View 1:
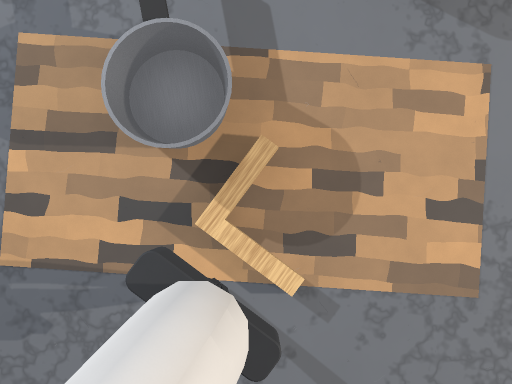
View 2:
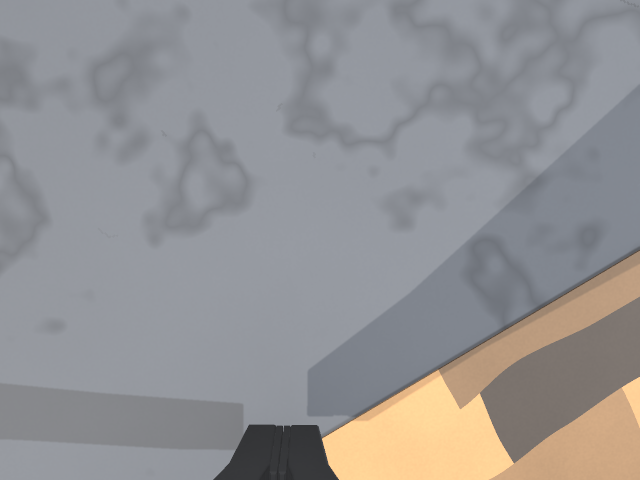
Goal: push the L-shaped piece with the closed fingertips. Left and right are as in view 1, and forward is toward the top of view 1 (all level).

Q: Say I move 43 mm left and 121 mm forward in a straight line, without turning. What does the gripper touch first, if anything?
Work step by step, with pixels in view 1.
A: Path of the gripper's tip: [217, 287] to [172, 160]
Height above the table: 8 mm to 8 mm
After 55 mm, a finger hits the L-shaped piece at [199, 226].
Answer: The L-shaped piece
